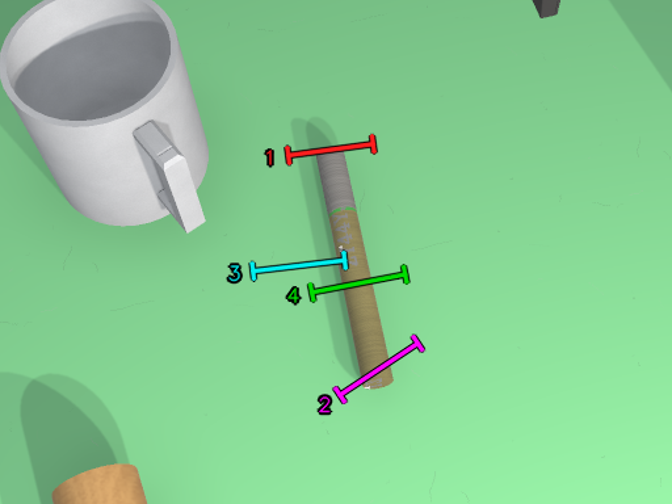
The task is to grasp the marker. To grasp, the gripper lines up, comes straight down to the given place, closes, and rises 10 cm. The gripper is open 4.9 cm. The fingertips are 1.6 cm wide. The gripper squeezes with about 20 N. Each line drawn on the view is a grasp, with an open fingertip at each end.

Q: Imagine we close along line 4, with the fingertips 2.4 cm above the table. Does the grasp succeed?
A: No
